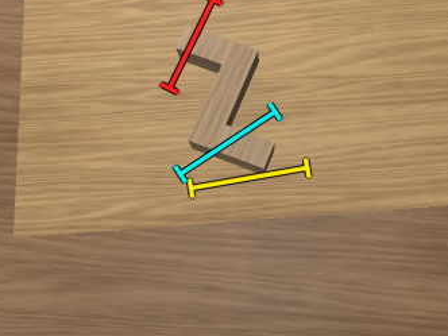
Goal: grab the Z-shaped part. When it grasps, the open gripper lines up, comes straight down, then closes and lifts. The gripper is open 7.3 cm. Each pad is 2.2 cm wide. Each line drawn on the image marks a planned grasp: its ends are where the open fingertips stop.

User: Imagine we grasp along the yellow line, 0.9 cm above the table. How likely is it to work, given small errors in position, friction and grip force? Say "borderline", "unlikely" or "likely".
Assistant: unlikely
